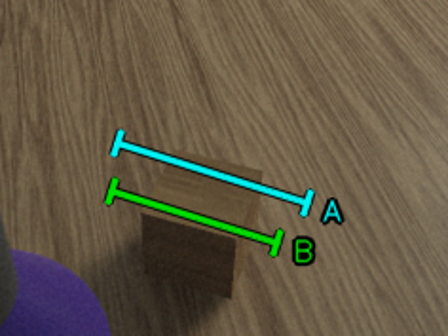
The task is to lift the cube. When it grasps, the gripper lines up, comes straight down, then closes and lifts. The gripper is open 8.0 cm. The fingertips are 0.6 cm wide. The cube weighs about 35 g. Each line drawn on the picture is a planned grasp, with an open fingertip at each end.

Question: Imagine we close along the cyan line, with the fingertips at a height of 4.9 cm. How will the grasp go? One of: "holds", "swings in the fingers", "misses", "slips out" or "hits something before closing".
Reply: misses
